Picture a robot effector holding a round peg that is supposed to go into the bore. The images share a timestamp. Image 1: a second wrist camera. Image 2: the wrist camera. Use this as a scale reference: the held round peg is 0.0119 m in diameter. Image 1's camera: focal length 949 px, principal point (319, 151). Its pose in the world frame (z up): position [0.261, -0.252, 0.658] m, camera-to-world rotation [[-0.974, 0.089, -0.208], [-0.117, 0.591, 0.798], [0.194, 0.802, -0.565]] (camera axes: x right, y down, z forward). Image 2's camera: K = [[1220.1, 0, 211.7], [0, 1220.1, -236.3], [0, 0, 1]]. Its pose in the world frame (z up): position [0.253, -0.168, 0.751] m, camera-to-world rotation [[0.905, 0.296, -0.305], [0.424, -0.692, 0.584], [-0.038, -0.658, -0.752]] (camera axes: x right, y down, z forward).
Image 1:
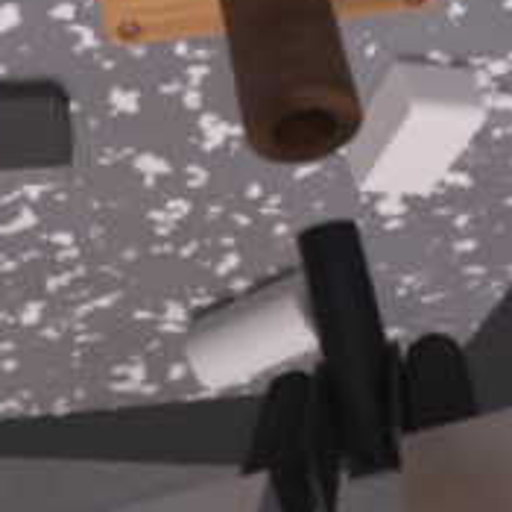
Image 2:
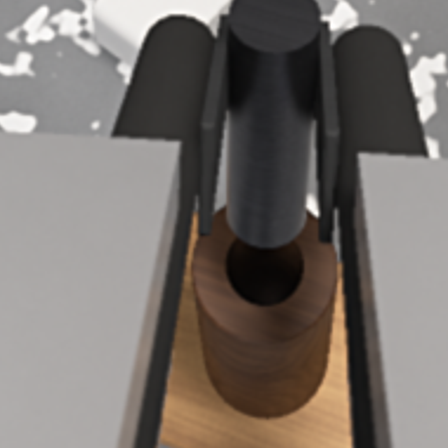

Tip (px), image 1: (326, 231)
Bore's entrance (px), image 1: (304, 129)
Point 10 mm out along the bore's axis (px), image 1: (314, 170)
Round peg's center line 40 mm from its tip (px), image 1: (379, 455)
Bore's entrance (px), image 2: (264, 265)
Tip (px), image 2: (266, 210)
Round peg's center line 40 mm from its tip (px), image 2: (274, 30)
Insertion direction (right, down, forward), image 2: [0.04, 0.66, 0.75]
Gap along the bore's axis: 23.6 mm
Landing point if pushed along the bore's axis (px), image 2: (266, 266)
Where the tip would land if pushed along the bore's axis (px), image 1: (302, 129)
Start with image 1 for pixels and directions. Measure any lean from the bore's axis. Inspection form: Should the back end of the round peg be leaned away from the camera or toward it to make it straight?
The back end should be leaned 12° toward the camera.
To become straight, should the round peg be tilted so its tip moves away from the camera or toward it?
It should be tilted so its tip moves away from the camera.
